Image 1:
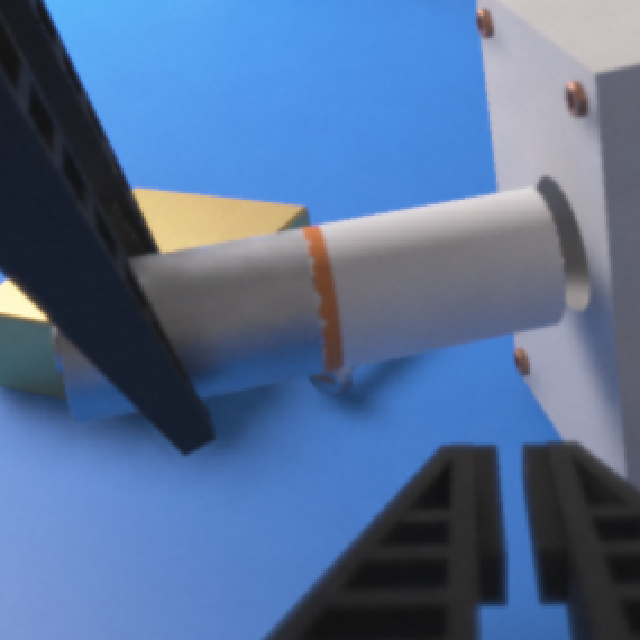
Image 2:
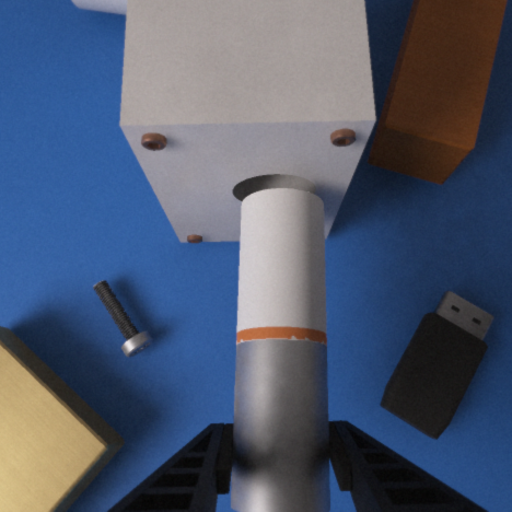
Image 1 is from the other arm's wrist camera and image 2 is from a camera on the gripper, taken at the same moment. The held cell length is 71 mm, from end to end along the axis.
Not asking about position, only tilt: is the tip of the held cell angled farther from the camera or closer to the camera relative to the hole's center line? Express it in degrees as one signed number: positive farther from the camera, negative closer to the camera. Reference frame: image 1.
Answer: -1
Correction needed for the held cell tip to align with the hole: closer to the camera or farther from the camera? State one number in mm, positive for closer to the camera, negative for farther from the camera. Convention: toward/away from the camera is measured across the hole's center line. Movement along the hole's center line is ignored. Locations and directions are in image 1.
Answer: -2
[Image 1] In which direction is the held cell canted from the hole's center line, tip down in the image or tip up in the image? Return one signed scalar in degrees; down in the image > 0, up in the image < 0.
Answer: 4
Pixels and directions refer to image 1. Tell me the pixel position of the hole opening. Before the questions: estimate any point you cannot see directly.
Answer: (561, 243)
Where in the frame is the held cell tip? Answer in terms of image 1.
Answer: (544, 255)
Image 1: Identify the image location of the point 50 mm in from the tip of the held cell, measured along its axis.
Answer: (212, 319)
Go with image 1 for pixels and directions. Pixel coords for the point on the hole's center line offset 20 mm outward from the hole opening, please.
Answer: (438, 275)
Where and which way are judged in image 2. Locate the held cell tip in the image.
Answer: (282, 205)
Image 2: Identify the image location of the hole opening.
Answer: (274, 191)
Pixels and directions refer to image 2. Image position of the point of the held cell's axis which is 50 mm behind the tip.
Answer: (281, 409)
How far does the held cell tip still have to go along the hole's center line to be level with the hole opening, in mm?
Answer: 4 mm
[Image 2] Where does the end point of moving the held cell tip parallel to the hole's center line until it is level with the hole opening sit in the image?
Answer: (282, 191)
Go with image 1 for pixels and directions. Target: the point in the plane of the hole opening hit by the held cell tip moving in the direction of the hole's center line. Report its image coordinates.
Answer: (566, 249)
